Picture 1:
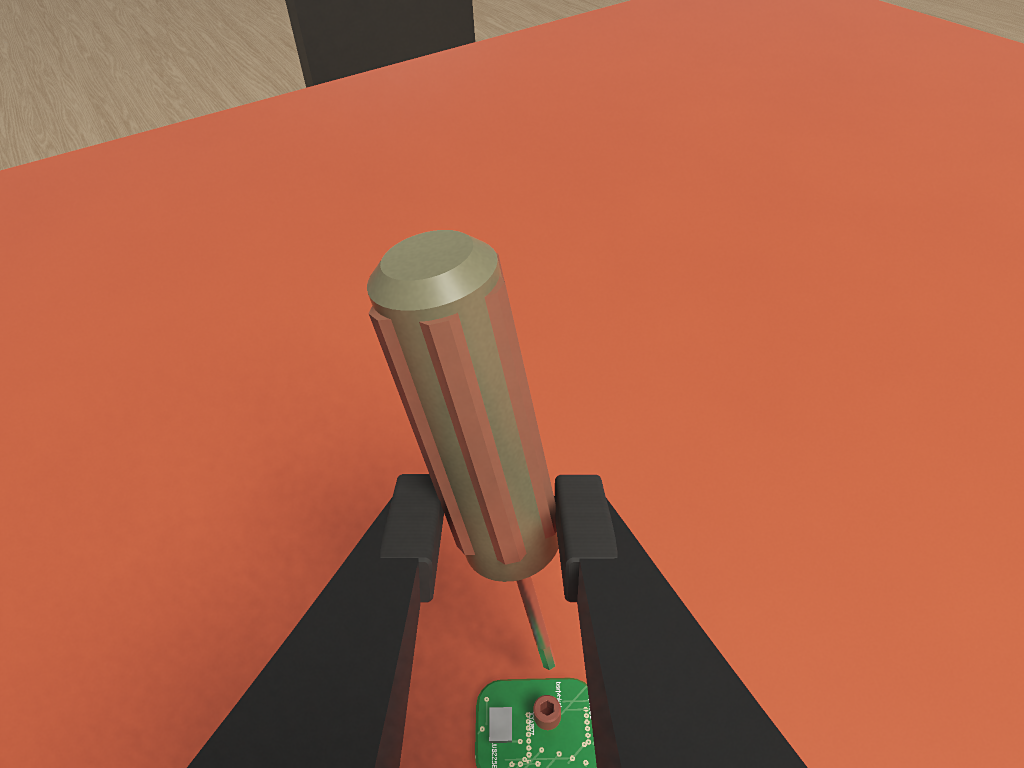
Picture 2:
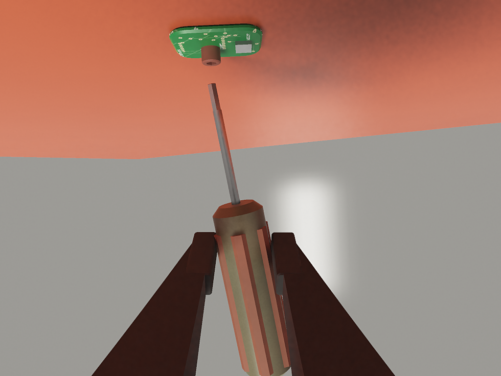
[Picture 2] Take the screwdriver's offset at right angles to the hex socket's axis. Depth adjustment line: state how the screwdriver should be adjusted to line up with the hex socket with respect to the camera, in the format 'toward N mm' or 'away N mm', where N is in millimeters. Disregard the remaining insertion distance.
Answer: toward 8.8 mm

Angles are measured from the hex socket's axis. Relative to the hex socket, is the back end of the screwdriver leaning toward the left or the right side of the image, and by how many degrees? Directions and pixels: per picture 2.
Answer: Toward the right side, 9 degrees

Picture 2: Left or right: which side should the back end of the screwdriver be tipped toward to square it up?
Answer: Left

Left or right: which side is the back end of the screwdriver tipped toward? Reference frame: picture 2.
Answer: Right

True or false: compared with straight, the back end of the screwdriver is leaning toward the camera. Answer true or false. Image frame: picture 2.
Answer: false

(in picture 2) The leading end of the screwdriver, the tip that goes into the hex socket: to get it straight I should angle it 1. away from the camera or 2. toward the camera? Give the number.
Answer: 1
